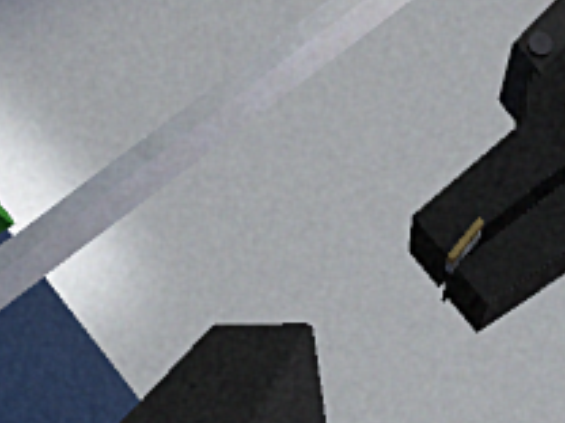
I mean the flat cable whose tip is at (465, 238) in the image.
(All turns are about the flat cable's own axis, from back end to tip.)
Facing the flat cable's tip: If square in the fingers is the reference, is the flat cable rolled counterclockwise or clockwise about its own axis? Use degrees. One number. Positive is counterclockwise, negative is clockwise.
+13

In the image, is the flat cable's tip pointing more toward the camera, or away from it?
toward
